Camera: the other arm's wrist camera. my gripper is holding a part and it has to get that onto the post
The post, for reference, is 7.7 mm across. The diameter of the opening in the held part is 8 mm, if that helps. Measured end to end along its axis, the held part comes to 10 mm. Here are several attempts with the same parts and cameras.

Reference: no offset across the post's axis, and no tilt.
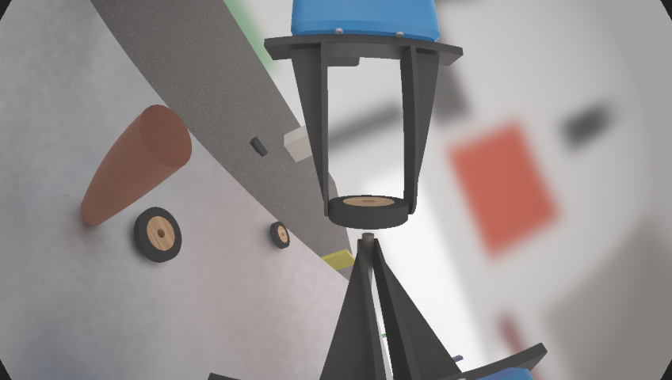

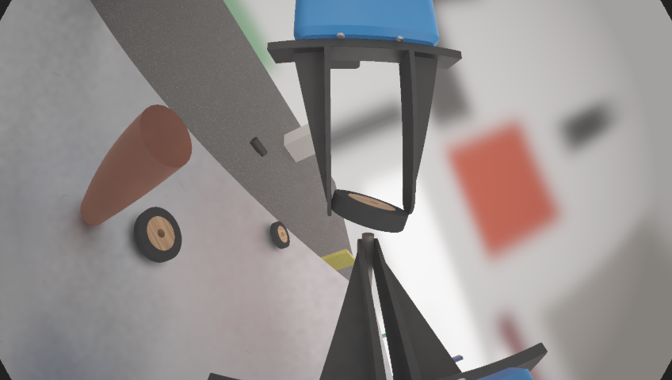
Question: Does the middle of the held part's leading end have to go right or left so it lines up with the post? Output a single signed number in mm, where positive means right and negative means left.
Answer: +1.0
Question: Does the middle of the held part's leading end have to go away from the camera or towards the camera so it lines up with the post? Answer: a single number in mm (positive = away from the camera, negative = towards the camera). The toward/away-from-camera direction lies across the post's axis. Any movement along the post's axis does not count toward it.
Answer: -3.7
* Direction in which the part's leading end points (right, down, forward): [-0.29, 0.95, 0.14]
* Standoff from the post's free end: 9.5 mm

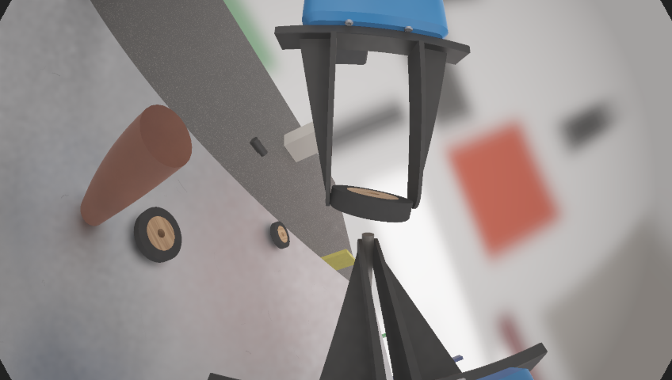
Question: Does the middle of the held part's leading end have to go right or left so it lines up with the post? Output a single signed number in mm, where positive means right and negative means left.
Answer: -0.4
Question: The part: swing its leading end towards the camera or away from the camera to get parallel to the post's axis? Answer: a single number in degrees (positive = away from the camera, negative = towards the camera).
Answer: +2
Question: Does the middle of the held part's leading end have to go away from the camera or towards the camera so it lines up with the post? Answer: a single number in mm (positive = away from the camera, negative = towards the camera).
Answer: +2.9
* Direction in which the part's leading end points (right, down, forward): [-0.17, 0.98, 0.13]
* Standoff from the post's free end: 15.4 mm

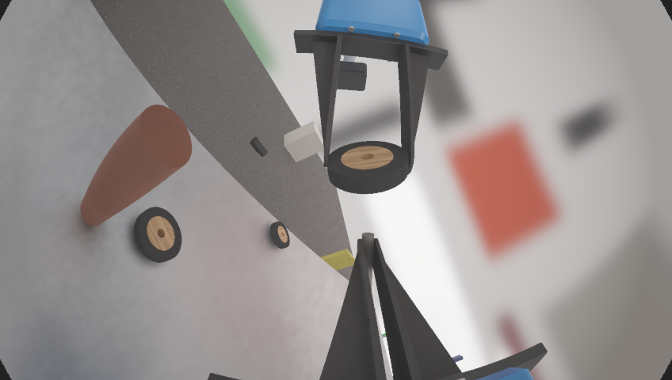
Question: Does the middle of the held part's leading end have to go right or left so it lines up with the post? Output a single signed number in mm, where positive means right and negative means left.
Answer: +0.4
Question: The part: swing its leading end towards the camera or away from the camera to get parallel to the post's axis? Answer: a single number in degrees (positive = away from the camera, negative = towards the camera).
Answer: -26
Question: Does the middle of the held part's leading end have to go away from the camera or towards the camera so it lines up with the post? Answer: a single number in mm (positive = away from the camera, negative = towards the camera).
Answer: -3.7
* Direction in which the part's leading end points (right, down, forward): [0.13, 0.83, 0.54]
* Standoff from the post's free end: 37.4 mm

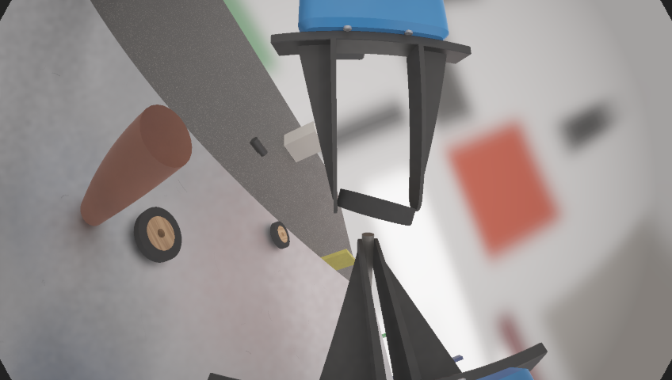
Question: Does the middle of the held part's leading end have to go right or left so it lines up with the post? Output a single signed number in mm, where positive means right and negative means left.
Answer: -3.1
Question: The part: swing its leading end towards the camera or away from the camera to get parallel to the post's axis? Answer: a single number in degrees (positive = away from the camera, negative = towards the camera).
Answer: +11
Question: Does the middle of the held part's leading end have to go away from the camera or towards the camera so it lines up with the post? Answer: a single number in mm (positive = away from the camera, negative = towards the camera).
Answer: -2.5
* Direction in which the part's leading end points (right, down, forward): [-0.27, 0.96, -0.01]
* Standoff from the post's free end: 11.3 mm

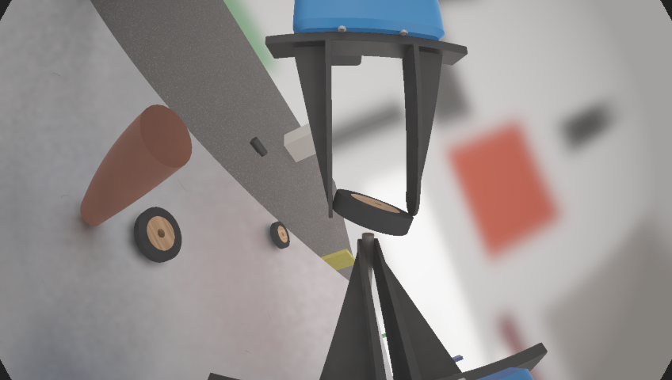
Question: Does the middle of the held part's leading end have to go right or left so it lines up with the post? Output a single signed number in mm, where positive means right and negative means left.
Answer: -0.7
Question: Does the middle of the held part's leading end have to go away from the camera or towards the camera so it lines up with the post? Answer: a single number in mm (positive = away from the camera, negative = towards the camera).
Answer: +2.8
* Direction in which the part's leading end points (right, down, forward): [-0.32, 0.94, 0.13]
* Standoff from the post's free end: 10.1 mm

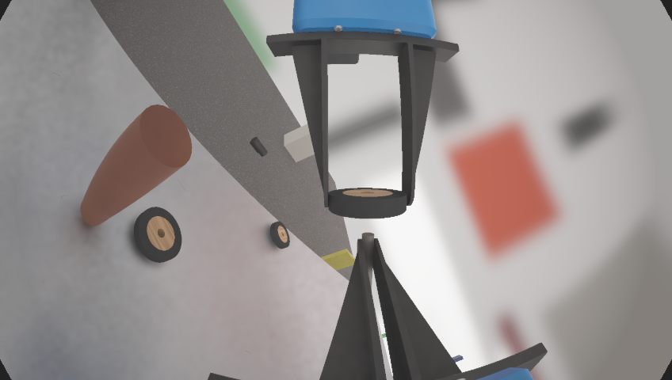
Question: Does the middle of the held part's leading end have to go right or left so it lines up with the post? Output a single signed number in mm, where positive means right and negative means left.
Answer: +0.7
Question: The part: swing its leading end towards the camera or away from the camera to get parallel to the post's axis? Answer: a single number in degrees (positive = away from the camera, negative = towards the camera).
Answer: 0
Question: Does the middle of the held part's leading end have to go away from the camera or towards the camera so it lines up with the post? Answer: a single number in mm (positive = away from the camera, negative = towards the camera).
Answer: -4.0
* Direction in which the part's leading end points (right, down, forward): [0.01, 0.99, 0.13]
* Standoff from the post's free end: 14.6 mm

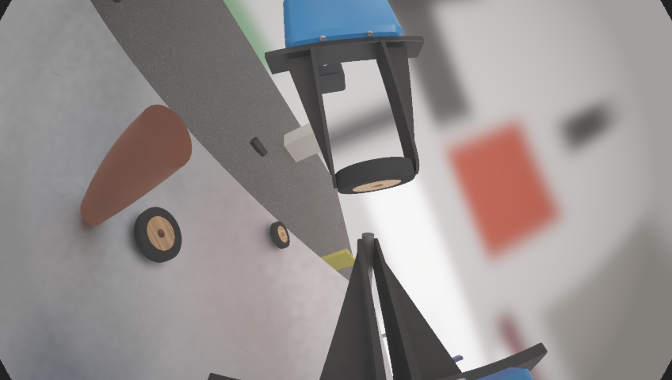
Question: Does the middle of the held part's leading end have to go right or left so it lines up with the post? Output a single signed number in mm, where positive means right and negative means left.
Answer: -4.7
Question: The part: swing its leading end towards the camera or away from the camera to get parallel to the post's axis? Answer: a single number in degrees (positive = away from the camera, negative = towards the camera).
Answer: +16
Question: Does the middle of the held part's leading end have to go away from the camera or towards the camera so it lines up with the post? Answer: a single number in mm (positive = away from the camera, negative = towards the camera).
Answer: -4.2
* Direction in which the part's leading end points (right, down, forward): [0.16, 0.97, -0.16]
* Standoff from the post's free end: 29.0 mm
